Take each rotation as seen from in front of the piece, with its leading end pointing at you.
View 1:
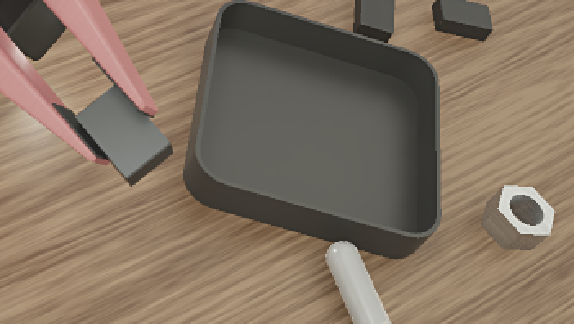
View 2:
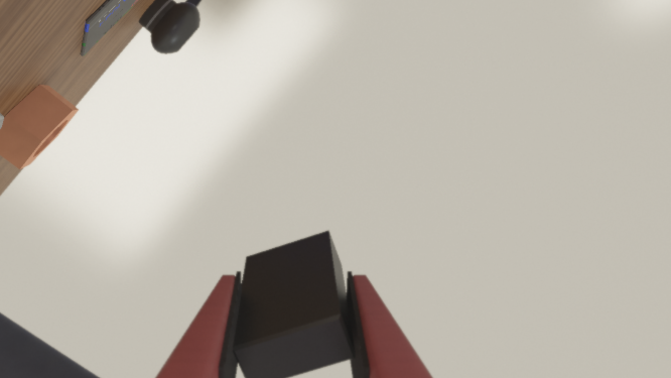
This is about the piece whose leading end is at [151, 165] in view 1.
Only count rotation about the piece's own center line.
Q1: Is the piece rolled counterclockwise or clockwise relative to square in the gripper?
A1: clockwise
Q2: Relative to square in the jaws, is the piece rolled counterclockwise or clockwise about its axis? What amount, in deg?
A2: 19° clockwise
